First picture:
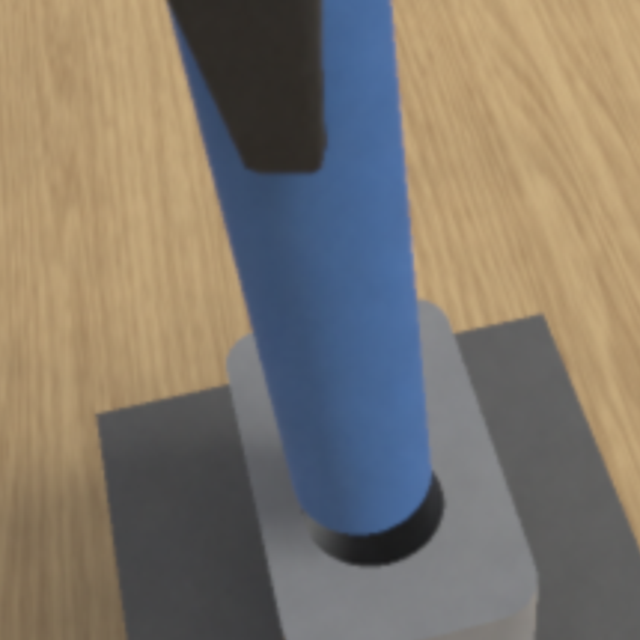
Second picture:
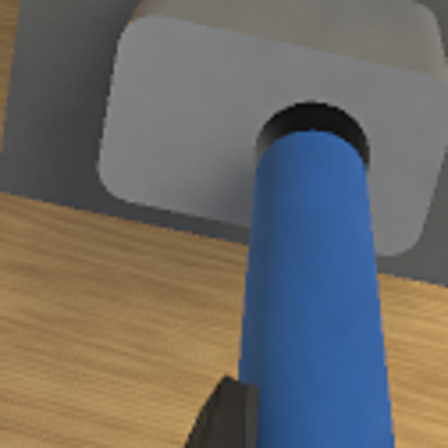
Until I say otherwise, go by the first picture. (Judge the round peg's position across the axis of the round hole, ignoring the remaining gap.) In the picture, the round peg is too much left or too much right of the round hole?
Too much left

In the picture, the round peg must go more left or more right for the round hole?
More right

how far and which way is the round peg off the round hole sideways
1 mm left

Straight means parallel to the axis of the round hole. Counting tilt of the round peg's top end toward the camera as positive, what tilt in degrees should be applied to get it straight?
-2°

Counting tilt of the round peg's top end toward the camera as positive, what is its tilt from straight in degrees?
2°
